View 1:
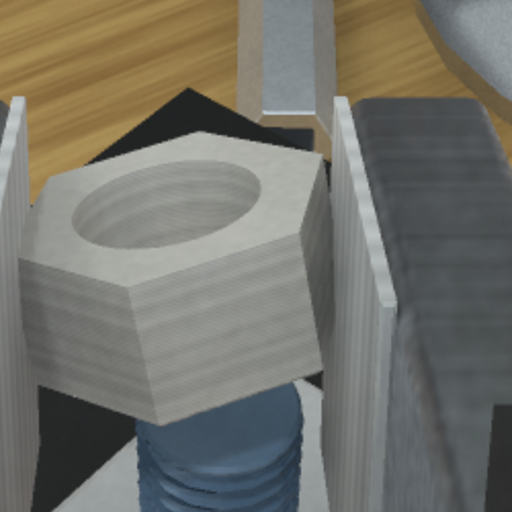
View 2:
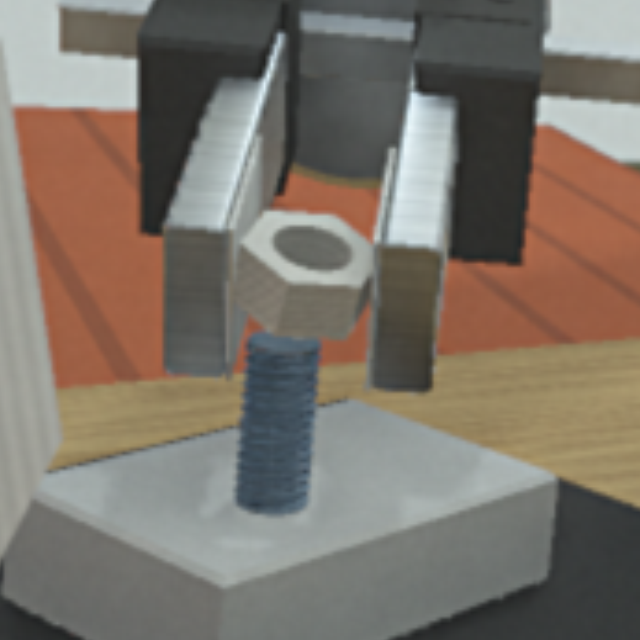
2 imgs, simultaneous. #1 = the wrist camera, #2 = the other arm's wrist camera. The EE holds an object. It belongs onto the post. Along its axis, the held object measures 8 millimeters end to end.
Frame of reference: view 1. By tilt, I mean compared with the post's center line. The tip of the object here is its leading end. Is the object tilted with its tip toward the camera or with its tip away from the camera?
It's tilted 17° with its tip toward the camera.

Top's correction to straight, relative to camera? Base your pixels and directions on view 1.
17° toward the camera.

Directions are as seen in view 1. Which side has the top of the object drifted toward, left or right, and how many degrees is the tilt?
Left, 10°

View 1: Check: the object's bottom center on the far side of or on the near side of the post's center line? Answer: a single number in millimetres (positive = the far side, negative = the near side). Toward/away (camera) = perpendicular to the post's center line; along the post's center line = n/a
0.6

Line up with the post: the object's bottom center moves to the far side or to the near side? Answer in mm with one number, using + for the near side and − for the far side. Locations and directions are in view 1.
0.6

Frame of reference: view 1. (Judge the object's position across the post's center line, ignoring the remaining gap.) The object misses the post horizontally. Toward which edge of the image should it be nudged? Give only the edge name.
right
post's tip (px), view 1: (219,405)
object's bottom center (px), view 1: (194,337)
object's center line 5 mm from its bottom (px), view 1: (178,259)
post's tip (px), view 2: (284,339)
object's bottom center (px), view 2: (298,302)
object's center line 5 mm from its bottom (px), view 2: (306,270)
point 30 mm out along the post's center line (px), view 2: (303,111)
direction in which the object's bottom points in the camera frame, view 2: [-0.30, 0.84, 0.44]
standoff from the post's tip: 5.3 mm
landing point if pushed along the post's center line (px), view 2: (295,342)
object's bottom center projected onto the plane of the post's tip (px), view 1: (195,398)

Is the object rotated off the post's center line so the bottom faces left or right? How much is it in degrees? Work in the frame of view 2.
left, 8°

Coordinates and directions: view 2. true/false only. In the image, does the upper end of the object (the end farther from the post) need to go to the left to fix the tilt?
true

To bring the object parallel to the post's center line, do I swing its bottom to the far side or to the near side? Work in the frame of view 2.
near side

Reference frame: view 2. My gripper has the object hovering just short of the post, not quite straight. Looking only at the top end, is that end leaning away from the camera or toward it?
Toward the camera.
